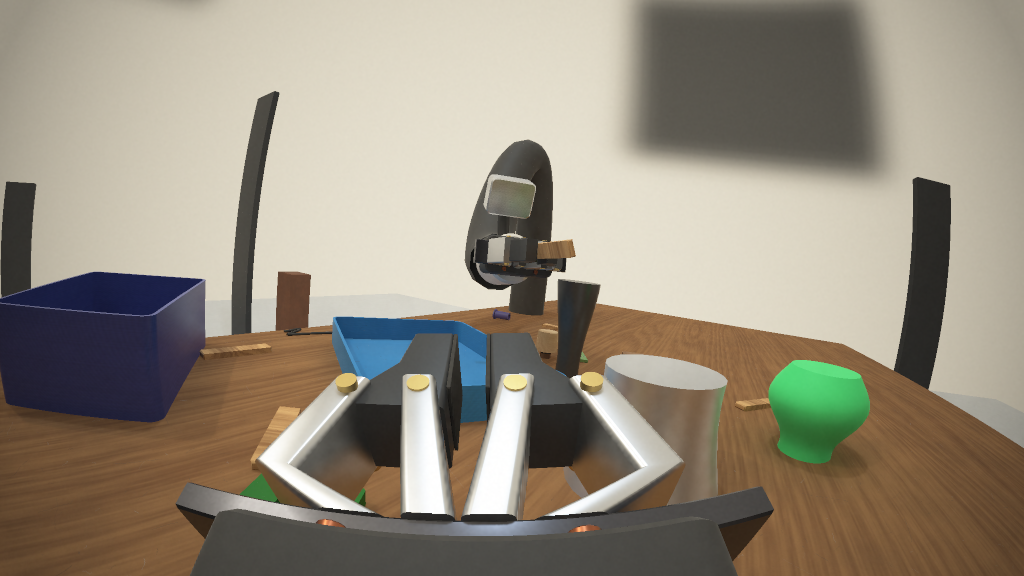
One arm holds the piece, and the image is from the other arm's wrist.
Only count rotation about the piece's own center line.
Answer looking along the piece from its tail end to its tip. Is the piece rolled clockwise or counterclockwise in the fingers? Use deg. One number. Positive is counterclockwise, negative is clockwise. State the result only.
-20
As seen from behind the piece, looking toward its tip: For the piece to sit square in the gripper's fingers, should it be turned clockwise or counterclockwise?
Counterclockwise
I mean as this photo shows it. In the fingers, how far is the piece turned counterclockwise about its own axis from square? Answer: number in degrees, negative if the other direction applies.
+20
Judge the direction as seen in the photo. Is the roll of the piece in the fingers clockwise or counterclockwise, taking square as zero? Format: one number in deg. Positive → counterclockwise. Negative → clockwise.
+20
